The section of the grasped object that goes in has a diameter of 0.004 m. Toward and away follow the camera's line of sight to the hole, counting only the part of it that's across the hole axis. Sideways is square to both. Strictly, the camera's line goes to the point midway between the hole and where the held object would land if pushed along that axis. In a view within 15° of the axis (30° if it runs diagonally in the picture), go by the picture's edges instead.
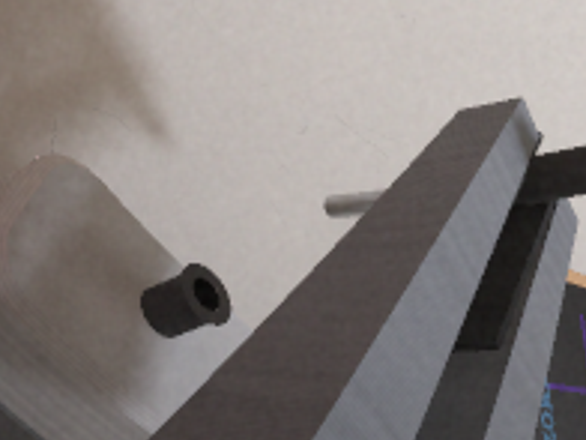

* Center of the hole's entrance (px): [206, 294]
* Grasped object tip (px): [328, 207]
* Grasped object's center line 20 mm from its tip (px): [433, 195]
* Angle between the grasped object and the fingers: 90°
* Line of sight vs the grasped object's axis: 53°
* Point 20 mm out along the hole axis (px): [323, 241]
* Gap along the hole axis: 2.3 mm
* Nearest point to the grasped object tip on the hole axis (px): [218, 289]
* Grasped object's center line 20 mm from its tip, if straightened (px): [425, 157]
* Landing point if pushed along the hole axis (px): [318, 212]

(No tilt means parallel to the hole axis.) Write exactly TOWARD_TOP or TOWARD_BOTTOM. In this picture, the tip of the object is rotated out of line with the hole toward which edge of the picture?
TOWARD_TOP

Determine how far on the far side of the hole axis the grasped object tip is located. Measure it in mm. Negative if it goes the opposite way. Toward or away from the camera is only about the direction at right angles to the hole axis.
36.8

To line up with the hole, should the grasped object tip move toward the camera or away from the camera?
Toward

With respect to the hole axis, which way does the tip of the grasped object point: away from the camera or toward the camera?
Away

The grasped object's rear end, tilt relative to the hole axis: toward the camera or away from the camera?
Toward
